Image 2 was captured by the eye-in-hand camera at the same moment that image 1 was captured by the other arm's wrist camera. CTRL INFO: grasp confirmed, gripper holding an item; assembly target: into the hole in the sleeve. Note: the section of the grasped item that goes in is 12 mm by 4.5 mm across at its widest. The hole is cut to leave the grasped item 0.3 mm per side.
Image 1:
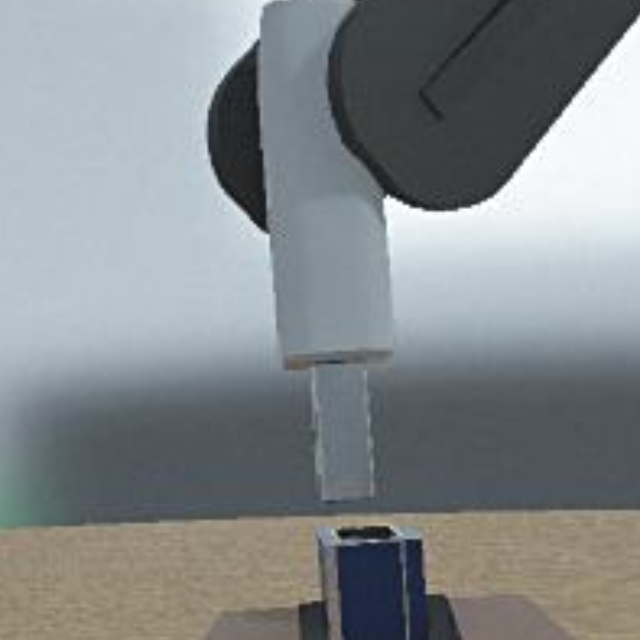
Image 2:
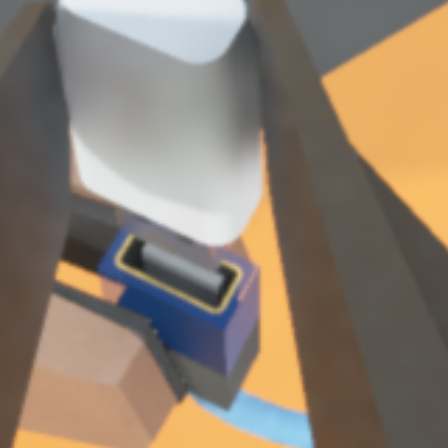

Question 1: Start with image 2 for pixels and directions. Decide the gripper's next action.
Shift the item 2.1 mm to the near side. Then guide it straight in.
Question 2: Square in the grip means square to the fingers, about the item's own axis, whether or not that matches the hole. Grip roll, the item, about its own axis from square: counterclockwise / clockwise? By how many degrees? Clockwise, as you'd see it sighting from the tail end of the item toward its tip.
32° clockwise
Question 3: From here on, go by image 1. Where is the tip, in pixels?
(345, 497)
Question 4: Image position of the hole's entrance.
(365, 533)
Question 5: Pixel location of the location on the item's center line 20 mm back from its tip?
(328, 275)
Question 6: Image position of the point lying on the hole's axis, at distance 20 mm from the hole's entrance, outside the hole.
(350, 314)
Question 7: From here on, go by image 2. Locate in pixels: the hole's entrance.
(178, 267)
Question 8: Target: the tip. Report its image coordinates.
(175, 235)
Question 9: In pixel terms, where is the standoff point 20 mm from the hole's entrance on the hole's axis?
(170, 178)
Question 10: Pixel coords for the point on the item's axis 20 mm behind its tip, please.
(166, 141)
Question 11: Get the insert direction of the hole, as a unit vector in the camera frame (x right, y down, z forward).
[0.01, 0.64, 0.77]
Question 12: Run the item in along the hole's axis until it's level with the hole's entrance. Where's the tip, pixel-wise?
(177, 250)
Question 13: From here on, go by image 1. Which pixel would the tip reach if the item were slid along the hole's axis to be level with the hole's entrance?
(347, 536)
